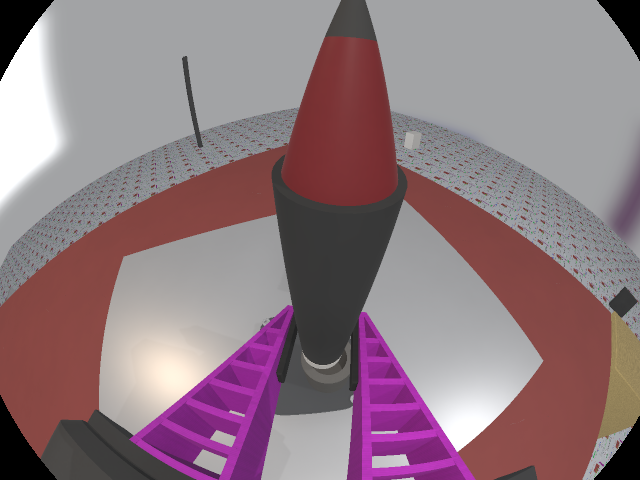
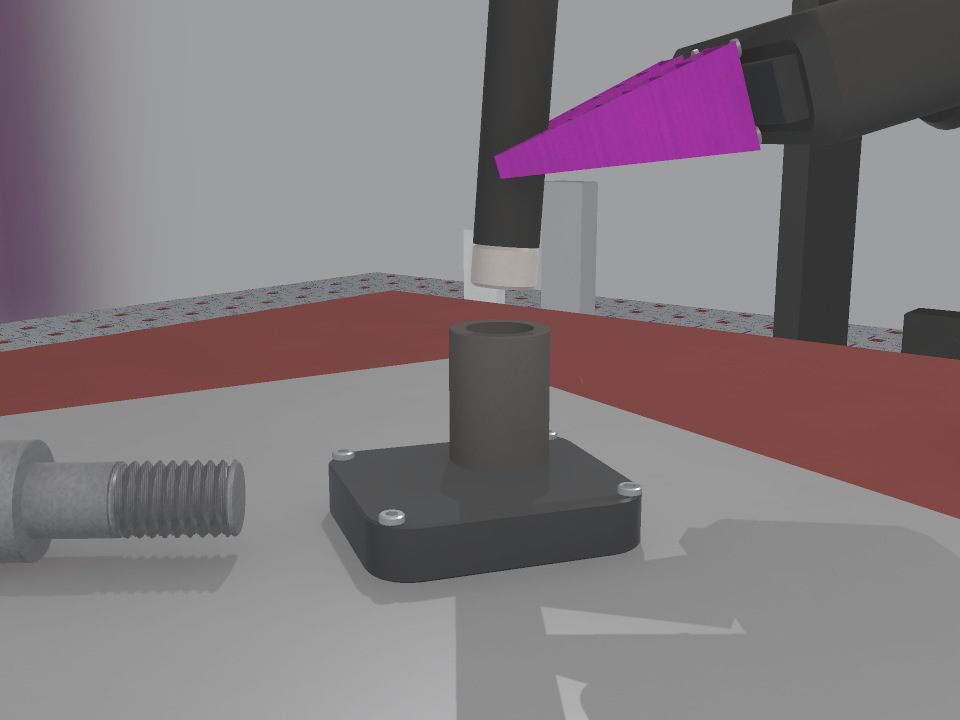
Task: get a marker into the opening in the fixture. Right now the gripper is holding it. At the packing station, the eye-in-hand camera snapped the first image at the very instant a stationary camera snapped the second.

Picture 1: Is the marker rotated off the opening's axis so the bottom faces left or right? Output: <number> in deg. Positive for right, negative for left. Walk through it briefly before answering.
Bottom at (322, 350)
50 mm back along its center line: (326, 308)
If it were straight, that would be at (320, 296)
The difference has a component of 6.3 px right
At about 3.52 px/mm, that's 6.3 / 3.52 = 1.8 mm
Its back end leans asin(1.8 / 50) = 2° that way, so its bottom points left
Answer: -2
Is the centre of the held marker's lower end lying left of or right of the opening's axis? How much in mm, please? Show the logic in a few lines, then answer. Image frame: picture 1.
Bottom at (322, 350), opening at (328, 357)
Gap along the axis ≈ 12.1 mm
Pushed straight in, it lands at (322, 357)
Its miss has a component of 5.8 px left
Scale that way ≈ 1.92 px/mm
Offset = 5.8 / 1.92 = 3.0 mm
Answer: left, 3.0 mm
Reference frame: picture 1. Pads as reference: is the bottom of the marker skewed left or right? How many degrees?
left, 2°
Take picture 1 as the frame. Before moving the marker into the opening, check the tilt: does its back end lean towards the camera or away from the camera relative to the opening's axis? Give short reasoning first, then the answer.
If it were straight, the marker would be seen about 18° from end-on
It's seen about 14° from end-on
Its back end leans 18 - 14 = 4° towards the camera, so its bottom points away from the camera
Answer: towards
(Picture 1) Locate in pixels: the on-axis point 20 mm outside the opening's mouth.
(328, 345)
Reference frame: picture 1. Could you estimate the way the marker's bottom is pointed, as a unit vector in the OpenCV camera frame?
[-0.04, 0.68, 0.73]
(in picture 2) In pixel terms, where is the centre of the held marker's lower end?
(503, 286)
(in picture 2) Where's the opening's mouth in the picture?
(499, 327)
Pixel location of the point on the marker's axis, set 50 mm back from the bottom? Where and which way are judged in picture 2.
(516, 103)
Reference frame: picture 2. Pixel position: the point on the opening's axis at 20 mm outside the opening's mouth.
(499, 257)
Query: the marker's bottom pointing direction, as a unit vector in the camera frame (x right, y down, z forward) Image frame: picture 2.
[-0.07, 0.99, 0.16]
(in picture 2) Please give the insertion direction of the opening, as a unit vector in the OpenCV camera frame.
[0.00, 0.98, 0.21]
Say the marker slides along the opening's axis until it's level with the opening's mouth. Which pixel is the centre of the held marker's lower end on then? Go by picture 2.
(502, 329)
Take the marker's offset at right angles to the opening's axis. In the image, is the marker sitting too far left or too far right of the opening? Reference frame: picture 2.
Right
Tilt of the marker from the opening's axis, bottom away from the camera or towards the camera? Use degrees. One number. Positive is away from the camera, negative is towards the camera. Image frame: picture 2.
-3
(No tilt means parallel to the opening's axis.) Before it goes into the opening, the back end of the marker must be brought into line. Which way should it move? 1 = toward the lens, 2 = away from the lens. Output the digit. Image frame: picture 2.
1
